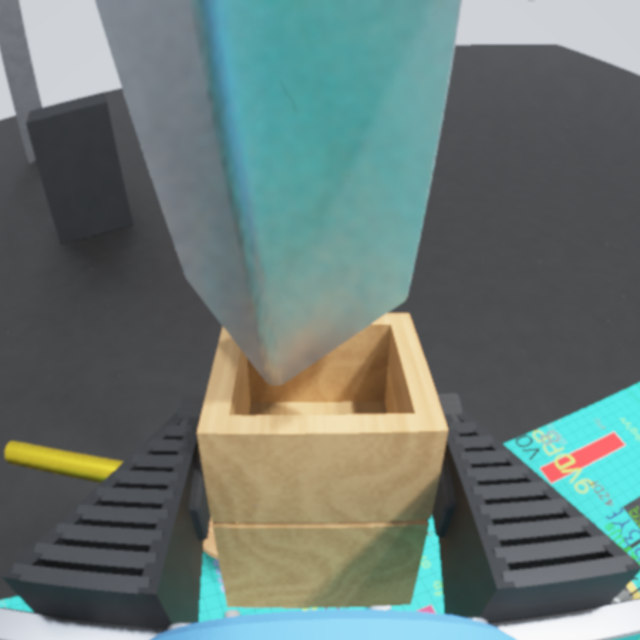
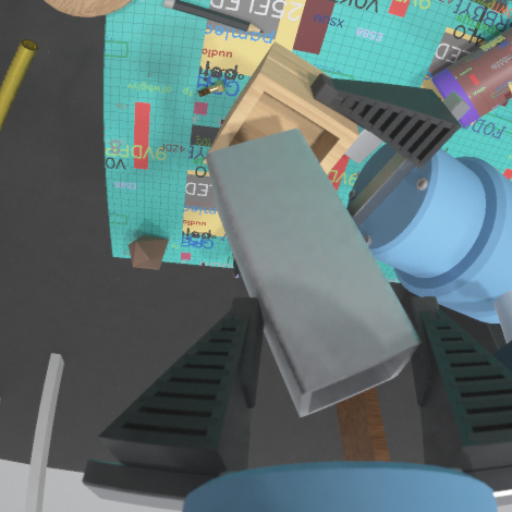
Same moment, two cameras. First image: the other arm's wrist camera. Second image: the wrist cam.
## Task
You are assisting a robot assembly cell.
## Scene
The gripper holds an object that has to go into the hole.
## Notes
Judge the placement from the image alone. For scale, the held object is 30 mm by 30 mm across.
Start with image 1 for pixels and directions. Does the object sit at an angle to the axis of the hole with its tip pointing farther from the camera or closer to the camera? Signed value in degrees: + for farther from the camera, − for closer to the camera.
31

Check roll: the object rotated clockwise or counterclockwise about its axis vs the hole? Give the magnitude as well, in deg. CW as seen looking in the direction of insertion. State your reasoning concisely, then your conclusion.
Across its tip, its midline runs from (223, 326) to (358, 242)
Matched to the hole, that would run from (210, 285) to (378, 280)
So it's rolled about 36° counterclockwise
So: 36° counterclockwise

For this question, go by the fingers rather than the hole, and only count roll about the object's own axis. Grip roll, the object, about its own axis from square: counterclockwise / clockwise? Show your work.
Across its tip, its midline runs from (223, 326) to (358, 242)
Square in the fingers, that would run from (226, 331) to (354, 238)
So it's rolled about 4° clockwise
So: Clockwise

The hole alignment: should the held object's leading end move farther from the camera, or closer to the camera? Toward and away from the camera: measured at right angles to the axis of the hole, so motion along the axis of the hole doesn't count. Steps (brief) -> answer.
Image 1: tip at (293, 282), hole at (320, 364)
Image 2: tip at (256, 173), hole at (278, 148)
Let g be the gap along the axis, d the offset away from image 1's camera, and s the offset to the right in image 1
s ≈ -4.6 mm
In image 1 it looks 14.5 mm out along the axis: 0.84 g + 0.54 d + 0.01 s = 14.5
In image 2 it looks -5.4 mm across the axis (right is positive): -0.92 d + 0.38 s = -5.4
Solving: g = 14.8 mm, d = 4.0 mm
So: Closer

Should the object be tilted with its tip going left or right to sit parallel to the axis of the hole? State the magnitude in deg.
1° left

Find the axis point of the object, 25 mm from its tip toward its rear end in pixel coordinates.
(285, 183)

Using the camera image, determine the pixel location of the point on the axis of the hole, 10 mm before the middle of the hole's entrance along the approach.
(320, 316)

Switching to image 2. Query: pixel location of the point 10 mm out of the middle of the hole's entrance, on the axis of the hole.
(275, 161)

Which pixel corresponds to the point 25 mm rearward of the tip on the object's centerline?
(284, 232)

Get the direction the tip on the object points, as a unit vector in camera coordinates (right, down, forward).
[-0.40, -0.80, 0.44]

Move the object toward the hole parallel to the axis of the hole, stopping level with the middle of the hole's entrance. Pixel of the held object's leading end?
(261, 152)

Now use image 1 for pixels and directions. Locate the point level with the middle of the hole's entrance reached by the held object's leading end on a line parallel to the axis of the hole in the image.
(295, 353)

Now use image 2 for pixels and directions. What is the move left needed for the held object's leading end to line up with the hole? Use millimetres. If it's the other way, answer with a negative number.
-5.3

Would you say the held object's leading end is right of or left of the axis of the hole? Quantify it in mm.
5.3 mm left
